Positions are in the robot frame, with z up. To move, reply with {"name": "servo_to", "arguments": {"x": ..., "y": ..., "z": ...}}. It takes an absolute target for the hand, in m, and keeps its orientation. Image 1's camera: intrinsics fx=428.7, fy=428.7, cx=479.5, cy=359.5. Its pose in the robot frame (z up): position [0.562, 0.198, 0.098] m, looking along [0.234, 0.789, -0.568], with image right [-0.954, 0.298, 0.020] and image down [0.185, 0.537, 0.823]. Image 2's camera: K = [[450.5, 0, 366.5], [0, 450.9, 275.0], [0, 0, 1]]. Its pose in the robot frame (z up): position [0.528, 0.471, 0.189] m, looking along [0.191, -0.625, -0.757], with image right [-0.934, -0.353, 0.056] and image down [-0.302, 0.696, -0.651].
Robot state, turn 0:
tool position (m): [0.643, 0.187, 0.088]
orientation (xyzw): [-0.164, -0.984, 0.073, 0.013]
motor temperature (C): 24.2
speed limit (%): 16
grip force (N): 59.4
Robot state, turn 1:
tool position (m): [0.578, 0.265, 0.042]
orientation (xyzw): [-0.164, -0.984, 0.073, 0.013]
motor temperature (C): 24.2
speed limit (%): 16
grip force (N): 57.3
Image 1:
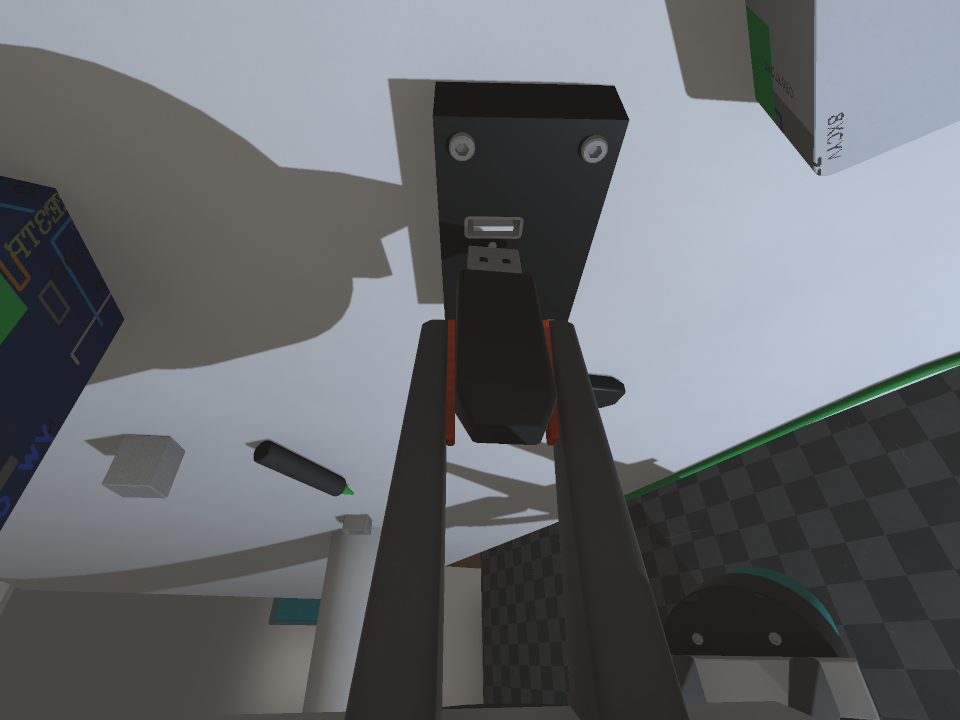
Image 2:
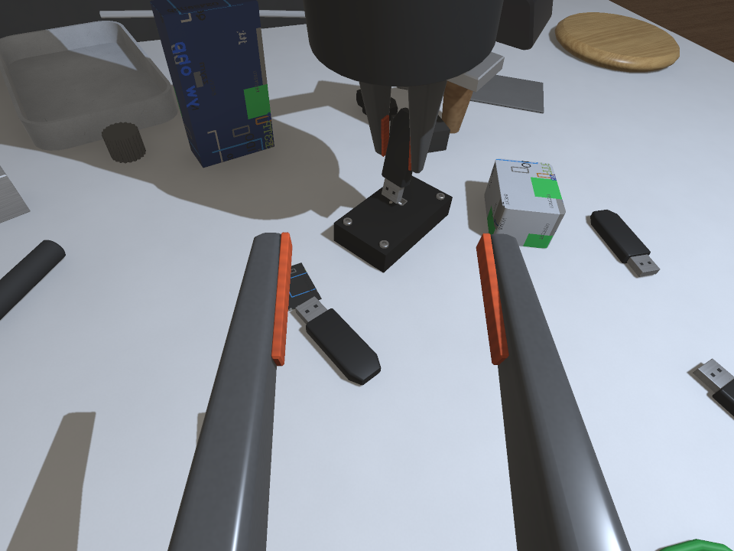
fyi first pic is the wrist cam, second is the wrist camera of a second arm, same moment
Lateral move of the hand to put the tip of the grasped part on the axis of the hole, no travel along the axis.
{"name": "servo_to", "arguments": {"x": 0.576, "y": 0.260, "z": 0.042}}

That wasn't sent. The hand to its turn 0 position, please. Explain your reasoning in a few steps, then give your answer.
Now at [0.578, 0.265, 0.042]
Move by [0.065, -0.078, 0.046]
x: 0.578 + 0.065 = 0.643
y: 0.265 - 0.078 = 0.187
z: 0.042 + 0.046 = 0.088
Answer: {"name": "servo_to", "arguments": {"x": 0.643, "y": 0.187, "z": 0.088}}

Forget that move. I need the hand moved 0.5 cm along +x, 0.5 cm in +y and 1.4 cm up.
{"name": "servo_to", "arguments": {"x": 0.583, "y": 0.270, "z": 0.056}}
